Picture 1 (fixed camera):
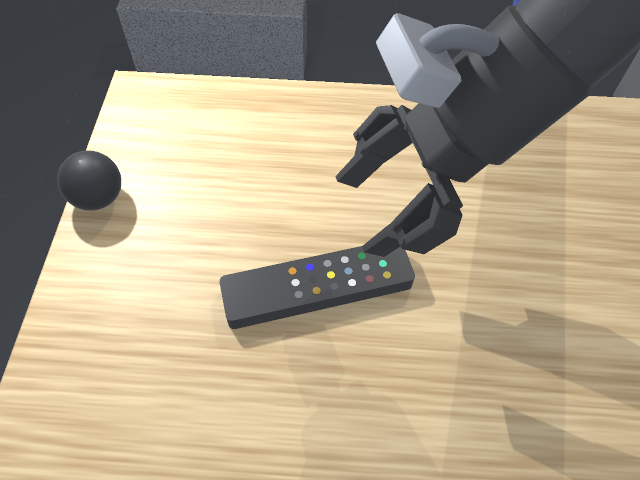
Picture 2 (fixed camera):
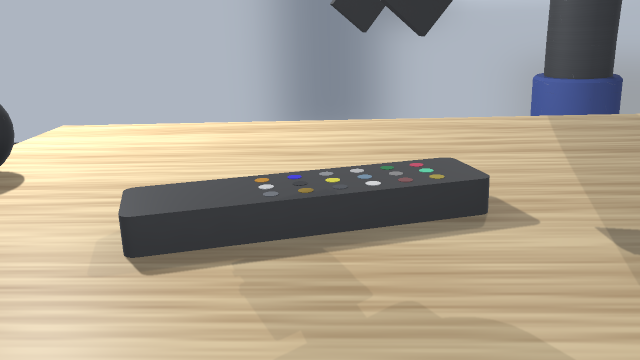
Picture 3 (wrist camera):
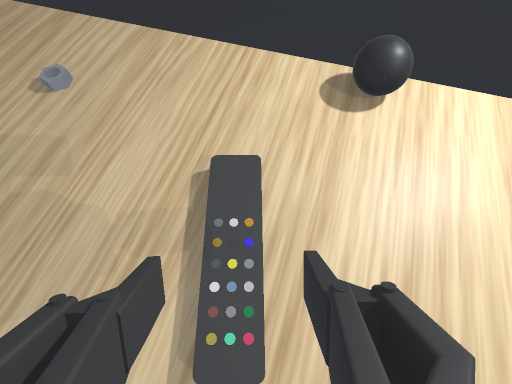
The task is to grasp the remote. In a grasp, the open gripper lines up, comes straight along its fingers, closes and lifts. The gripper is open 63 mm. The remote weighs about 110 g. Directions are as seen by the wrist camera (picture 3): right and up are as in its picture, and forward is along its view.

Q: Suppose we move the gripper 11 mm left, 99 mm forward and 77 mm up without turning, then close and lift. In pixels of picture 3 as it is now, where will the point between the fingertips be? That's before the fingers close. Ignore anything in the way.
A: [230, 144]

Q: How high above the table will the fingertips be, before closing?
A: 39 mm

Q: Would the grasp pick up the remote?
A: No
